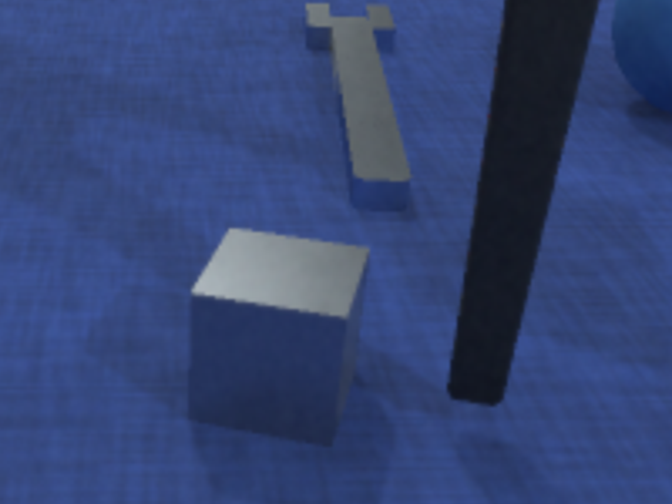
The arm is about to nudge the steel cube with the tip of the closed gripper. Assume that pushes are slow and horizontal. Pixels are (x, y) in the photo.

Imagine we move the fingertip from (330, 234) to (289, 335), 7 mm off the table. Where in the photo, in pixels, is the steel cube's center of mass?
(279, 333)

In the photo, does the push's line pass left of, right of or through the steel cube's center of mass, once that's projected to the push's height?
Through it

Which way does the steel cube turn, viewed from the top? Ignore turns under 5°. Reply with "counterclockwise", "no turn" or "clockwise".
no turn
